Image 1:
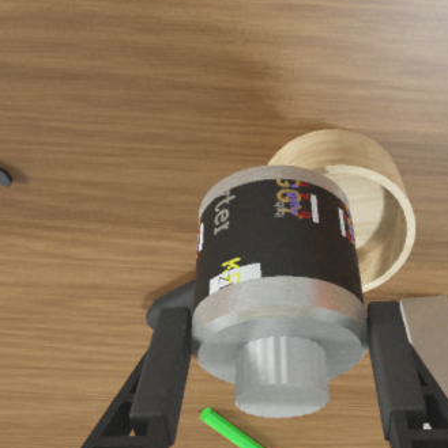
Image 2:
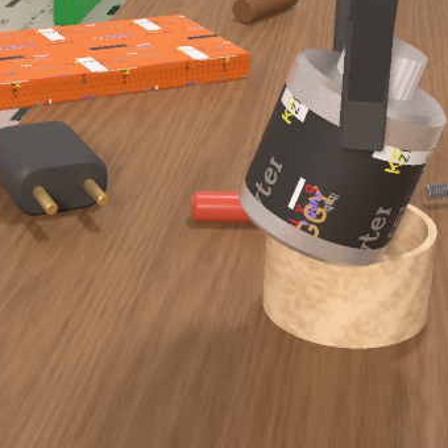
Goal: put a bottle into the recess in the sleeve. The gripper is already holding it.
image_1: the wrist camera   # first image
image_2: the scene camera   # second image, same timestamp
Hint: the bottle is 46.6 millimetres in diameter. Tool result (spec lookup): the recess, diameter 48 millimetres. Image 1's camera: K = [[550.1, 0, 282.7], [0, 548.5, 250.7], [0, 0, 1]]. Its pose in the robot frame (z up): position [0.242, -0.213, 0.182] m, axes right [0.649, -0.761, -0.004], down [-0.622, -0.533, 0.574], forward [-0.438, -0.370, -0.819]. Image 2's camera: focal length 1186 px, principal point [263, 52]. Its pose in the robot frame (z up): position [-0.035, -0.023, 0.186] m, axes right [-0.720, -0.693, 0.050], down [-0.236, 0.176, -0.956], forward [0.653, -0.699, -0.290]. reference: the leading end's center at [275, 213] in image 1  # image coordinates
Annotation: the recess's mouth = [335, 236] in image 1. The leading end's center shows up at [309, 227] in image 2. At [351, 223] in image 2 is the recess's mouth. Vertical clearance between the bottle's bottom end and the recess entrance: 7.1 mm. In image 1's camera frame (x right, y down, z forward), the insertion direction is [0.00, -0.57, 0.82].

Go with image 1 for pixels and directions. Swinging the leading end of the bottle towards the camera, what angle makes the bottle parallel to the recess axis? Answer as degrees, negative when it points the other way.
-19

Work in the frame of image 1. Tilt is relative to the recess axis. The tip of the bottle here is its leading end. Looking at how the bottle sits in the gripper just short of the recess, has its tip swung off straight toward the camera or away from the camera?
Its tip has swung 19° toward the camera.

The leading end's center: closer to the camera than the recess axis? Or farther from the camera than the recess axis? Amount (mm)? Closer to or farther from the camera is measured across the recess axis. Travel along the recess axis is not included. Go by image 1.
closer, 15 mm
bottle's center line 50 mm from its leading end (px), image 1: [280, 361]
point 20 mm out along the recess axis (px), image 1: [340, 272]
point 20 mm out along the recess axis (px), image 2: [356, 164]
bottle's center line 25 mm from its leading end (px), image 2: [341, 153]
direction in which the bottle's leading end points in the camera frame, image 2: [-0.37, 0.89, 0.25]
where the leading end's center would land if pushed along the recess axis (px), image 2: [307, 249]
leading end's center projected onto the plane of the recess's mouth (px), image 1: [275, 202]

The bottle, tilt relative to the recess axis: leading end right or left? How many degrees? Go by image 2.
left, 19°

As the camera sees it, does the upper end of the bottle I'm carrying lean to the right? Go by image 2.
Yes

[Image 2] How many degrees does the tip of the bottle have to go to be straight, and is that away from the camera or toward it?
3°, away from the camera
